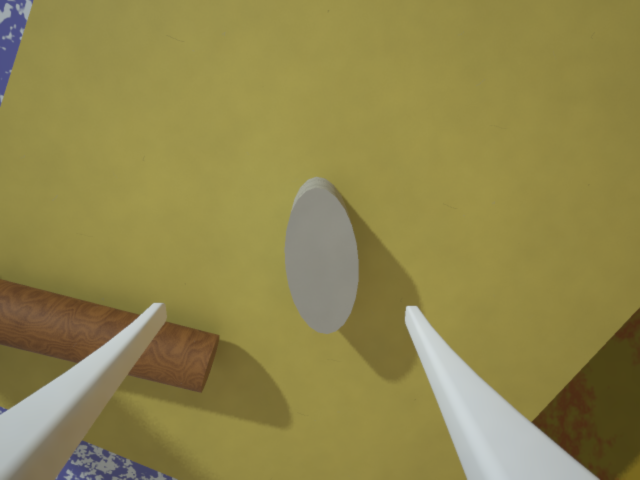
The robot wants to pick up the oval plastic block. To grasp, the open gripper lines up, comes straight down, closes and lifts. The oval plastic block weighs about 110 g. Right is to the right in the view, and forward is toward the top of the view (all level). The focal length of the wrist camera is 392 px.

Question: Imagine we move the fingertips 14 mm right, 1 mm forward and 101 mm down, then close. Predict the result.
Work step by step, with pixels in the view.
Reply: Open fingertips: (254, 223) and (393, 225)
Their height above the table: 40 mm
Way in: clear.
Between the pads: nothing. They close 3 mm short of it.
Answer: The fingers miss it, and close on air.
